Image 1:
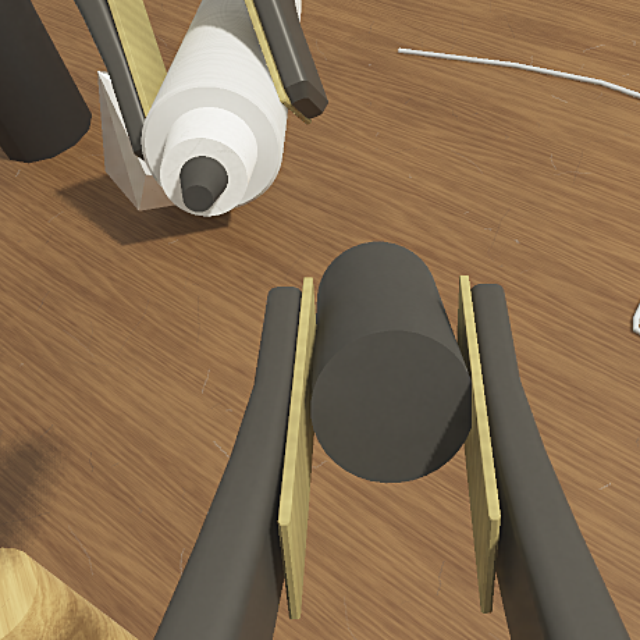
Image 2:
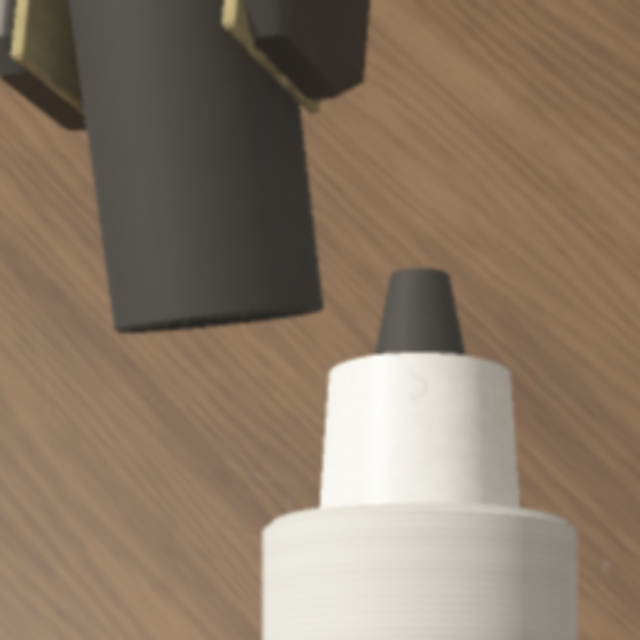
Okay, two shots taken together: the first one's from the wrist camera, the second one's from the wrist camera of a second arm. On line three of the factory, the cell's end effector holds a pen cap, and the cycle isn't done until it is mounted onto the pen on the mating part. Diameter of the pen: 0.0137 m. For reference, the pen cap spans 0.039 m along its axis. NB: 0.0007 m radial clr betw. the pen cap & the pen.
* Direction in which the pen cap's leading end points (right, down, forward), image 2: [0.11, 0.98, 0.17]
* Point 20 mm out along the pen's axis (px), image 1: [176, 272]
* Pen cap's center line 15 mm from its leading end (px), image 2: [196, 135]
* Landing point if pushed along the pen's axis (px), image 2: [219, 359]
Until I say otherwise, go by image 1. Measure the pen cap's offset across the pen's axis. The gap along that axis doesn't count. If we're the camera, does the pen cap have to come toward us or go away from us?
toward us
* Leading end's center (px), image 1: [377, 299]
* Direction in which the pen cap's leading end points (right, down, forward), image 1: [-0.10, -0.26, 0.96]
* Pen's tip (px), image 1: [197, 198]
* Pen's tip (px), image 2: [420, 276]
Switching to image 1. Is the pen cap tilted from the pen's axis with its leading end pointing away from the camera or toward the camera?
Away
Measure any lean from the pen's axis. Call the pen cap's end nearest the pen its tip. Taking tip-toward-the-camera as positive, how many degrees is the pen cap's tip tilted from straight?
-15 degrees
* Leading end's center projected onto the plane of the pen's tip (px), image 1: [376, 287]
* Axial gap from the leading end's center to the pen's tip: 3 mm
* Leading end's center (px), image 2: [220, 322]
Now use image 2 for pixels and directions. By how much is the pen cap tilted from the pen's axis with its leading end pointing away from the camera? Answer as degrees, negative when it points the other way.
13
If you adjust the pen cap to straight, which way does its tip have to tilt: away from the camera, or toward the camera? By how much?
Toward the camera, 13 degrees
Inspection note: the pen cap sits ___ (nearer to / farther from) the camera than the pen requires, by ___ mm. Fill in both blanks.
Farther from, 25 mm
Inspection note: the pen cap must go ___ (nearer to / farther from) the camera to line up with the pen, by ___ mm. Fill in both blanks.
Nearer to, 25 mm
